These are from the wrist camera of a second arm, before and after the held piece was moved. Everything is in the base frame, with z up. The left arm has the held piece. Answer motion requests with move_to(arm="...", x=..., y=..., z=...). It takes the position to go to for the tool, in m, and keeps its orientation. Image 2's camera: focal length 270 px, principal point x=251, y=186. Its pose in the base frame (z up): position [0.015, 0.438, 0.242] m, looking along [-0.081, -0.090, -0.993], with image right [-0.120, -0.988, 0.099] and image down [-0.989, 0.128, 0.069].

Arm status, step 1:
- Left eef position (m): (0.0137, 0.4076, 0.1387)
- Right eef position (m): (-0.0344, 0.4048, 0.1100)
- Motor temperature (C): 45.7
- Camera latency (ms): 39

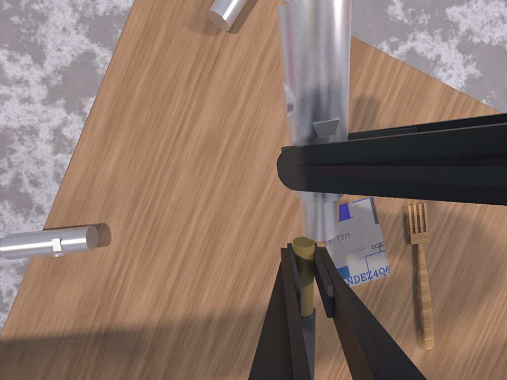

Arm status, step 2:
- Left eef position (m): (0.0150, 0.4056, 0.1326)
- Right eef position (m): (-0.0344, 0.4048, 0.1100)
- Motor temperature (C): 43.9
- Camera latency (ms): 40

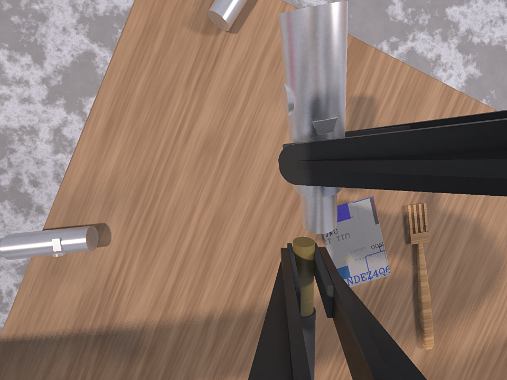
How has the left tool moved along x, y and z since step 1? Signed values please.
(0.0013, -0.0020, -0.0061)
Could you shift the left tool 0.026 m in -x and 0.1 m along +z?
move_to(arm="left", x=-0.0110, y=0.4056, z=0.2326)
